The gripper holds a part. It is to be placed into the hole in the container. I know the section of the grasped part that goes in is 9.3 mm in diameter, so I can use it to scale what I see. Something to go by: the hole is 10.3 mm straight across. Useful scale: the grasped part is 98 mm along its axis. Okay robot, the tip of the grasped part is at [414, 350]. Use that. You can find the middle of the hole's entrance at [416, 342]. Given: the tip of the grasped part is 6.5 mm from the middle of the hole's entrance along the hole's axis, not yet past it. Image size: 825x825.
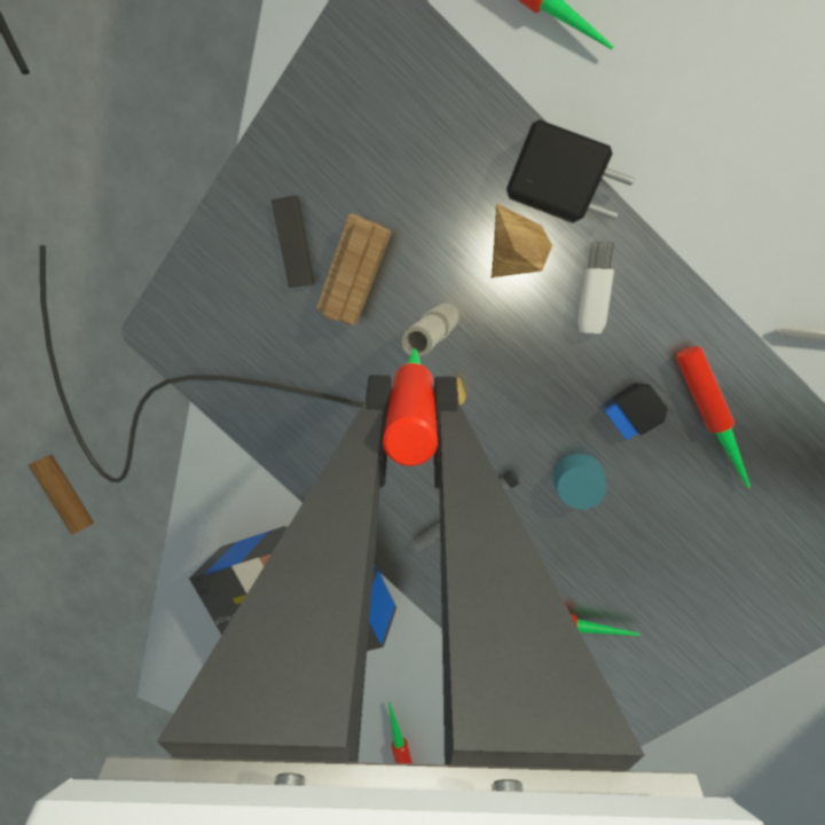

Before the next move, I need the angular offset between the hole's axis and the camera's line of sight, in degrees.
14 deg
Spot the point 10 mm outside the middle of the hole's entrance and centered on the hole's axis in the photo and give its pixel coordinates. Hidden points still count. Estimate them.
[412, 345]
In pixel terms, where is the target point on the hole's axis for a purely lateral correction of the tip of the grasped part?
[414, 344]
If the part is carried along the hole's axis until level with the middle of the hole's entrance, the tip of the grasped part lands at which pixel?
[417, 348]
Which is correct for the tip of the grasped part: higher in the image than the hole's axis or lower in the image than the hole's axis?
lower
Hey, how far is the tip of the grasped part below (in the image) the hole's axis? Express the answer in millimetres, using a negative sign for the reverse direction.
3
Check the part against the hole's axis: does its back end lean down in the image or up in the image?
down
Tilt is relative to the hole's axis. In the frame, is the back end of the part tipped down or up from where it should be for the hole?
down
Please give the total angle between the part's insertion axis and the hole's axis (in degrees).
11 deg
